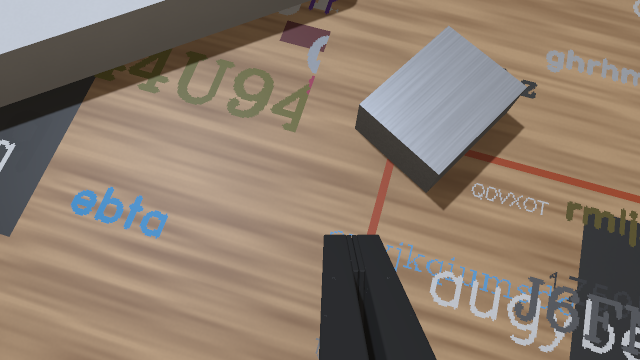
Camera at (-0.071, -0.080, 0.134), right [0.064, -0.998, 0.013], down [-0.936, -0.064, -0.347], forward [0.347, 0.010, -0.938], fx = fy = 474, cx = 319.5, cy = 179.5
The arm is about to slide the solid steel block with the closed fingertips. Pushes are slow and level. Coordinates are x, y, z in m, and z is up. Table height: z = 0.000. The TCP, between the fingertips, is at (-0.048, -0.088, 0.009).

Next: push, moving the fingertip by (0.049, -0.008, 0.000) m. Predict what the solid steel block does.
It slides, and turns clockwise by about 35° (seen from above).

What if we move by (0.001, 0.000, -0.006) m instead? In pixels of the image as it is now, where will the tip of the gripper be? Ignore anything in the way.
(349, 266)

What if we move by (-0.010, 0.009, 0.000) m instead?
(316, 299)

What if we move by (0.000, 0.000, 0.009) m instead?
(353, 259)
